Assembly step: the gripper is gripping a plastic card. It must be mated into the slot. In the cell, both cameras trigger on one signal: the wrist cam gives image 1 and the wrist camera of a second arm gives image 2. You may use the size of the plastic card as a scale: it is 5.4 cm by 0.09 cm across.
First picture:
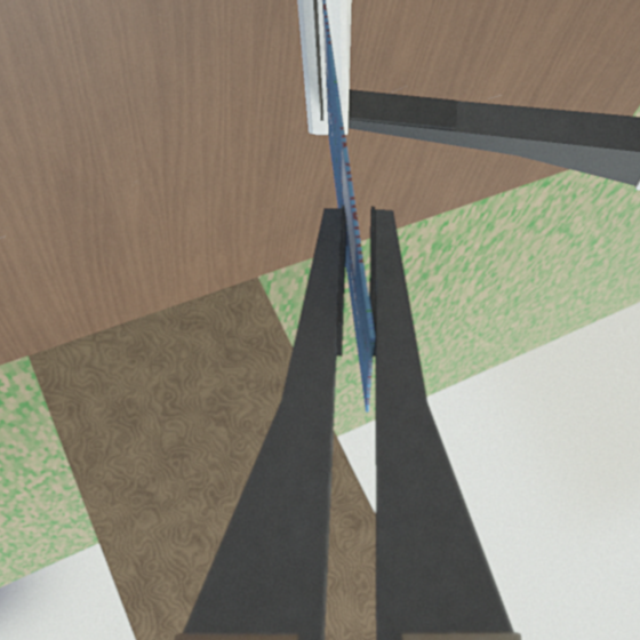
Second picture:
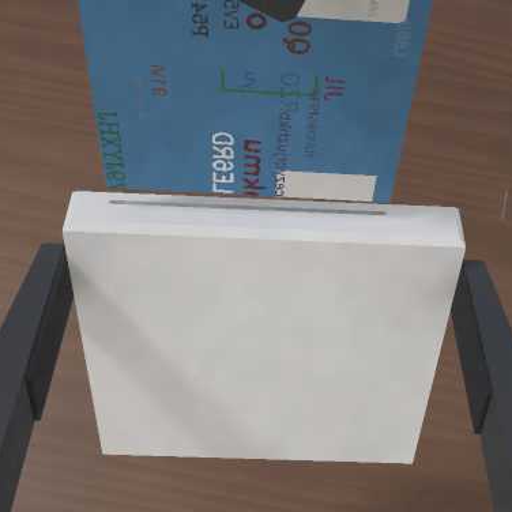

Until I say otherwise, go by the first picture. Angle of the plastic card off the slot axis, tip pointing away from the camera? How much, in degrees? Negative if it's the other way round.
1
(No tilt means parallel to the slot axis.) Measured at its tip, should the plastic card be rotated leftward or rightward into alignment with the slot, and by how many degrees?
Rightward, 8°
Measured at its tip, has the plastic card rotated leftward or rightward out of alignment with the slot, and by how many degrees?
Leftward, 8°
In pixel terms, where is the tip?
[327, 75]
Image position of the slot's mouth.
[318, 59]
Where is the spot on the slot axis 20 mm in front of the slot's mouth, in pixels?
[316, 122]
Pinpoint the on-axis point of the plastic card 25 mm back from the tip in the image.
[338, 154]
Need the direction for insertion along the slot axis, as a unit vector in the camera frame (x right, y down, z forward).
[0.00, -0.94, 0.35]
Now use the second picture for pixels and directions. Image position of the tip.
[249, 194]
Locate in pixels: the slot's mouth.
[248, 207]
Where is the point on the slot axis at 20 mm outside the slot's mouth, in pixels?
[250, 118]
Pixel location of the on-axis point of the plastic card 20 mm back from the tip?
[251, 110]
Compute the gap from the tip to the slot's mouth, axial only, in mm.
5.1
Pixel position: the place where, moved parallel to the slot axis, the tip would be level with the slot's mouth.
[249, 215]
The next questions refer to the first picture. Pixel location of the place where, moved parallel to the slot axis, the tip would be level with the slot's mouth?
[327, 59]
